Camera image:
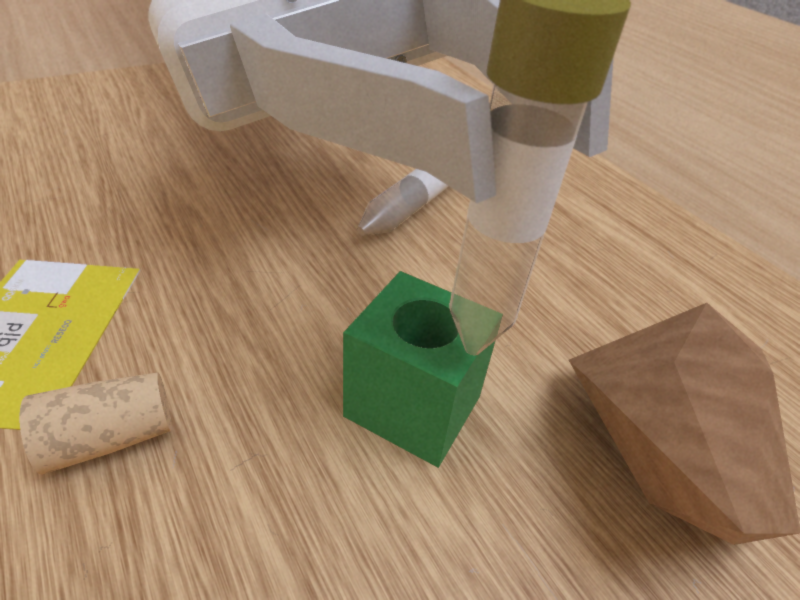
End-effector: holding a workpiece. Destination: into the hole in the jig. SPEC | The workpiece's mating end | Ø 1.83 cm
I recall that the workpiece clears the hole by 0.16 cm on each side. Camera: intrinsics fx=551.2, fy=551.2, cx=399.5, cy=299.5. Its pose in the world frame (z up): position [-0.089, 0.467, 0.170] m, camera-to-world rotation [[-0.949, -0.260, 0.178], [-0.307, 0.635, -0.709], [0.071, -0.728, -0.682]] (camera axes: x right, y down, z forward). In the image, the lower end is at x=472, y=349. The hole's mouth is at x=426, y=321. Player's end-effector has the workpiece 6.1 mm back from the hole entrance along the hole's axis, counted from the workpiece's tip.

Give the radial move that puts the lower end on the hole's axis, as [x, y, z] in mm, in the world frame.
[16.7, -11.8, 0.0]
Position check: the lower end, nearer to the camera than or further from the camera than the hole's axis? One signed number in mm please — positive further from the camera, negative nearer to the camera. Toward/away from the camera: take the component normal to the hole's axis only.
-14
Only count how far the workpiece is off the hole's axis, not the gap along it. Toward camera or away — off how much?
14 mm toward the camera.
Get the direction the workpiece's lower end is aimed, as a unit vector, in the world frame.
[0.01, -0.01, -1.00]
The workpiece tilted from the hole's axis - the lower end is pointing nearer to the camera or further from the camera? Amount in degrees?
further, 1°
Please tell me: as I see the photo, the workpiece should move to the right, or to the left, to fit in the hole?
To the left
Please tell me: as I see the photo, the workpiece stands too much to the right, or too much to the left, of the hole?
Too much to the right
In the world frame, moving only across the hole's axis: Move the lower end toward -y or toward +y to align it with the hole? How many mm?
-y, 12 mm
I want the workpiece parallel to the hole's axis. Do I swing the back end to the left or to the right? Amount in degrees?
left, 1°
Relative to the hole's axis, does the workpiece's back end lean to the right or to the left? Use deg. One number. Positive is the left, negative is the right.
-1
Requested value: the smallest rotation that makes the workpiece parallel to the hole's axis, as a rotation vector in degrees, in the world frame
[1, 1, 0]
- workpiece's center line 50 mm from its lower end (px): x=510, y=205
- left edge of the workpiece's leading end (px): x=465, y=347
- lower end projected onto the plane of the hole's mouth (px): x=469, y=363
